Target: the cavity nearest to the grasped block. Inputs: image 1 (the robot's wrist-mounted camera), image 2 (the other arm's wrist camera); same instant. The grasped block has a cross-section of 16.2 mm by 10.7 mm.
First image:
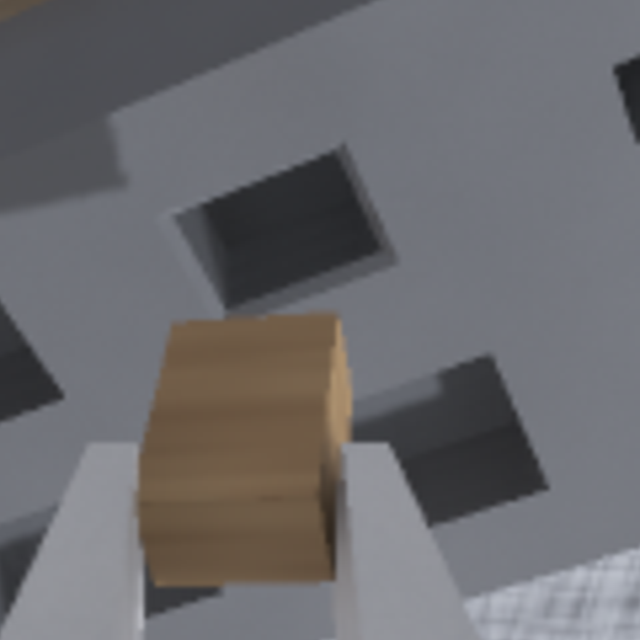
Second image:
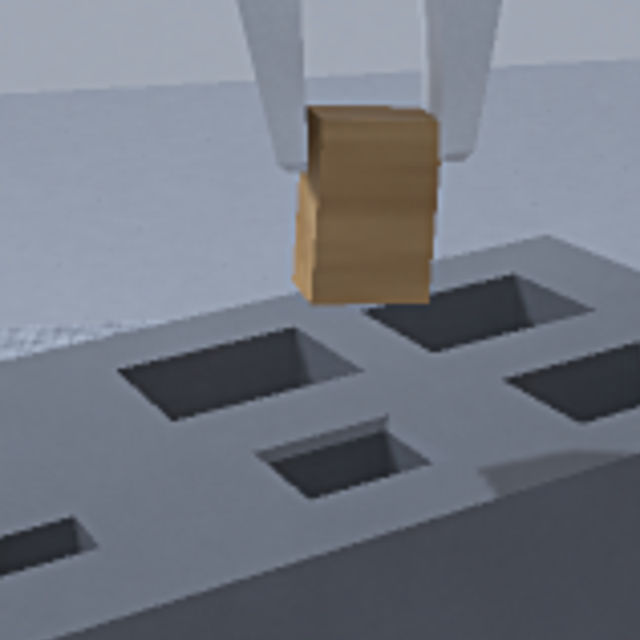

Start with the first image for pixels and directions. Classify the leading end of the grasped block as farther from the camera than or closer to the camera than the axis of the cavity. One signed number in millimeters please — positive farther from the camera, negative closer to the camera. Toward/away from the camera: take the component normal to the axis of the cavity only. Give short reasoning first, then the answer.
The first image: tip at (263, 359), cavity at (278, 240)
The second image: tip at (359, 292), cavity at (351, 455)
Let g be the gap along the axis, d the offset away from the first image's camera, and s the offset to the right in the first image
s ≈ -2.0 mm
In the first image it looks 11.5 mm out along the axis: 0.54 g + 0.84 d + 0.01 s = 11.5
In the second image it looks 21.6 mm out along the axis: 0.9 g + 0.44 d - 0.05 s = 21.6
Solving: g = 25.1 mm, d = -2.4 mm
Final answer: -2.4
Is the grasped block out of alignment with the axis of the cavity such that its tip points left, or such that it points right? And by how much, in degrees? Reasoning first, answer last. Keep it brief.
Tip at (263, 359)
20 mm back along its center line: (239, 504)
If it were straight, that would be at (266, 498)
The difference has a component of 27.9 px left
At about 11.39 px/mm, that's 27.9 / 11.39 = 2.4 mm
Its tail end leans asin(2.4 / 20) = 7° that way, so its tip points right
Final answer: 7 degrees right
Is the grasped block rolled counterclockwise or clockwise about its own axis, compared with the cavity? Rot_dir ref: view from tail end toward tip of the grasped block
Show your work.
Across its tip, its midline runs from (183, 364) to (345, 354)
Matched to the cavity, that would run from (189, 380) to (340, 338)
So it's rolled about 15° clockwise
Final answer: clockwise
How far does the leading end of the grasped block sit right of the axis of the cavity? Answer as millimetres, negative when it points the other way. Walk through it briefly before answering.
Tip at (263, 359), cavity at (278, 240)
Gap along the axis ≈ 25.2 mm
Pushed straight in, it lands at (260, 222)
Its miss has a component of 17.7 px left
Scale that way ≈ 8.97 px/mm
Offset = 17.7 / 8.97 = 2.0 mm
Final answer: -2.0
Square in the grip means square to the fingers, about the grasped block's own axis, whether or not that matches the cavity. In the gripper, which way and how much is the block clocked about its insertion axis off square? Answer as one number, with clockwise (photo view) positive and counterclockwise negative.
-10°
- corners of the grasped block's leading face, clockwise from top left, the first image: (172, 321), (338, 310), (352, 396), (193, 404)
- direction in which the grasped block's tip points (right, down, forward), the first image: [0.12, -0.68, 0.72]
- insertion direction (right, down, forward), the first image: [0.00, -0.65, 0.76]
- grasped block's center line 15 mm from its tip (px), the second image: (367, 184)
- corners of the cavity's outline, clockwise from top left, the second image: (266, 454), (385, 420), (437, 456), (313, 493)
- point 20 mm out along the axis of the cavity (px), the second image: (344, 323)
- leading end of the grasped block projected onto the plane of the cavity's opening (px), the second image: (367, 461)
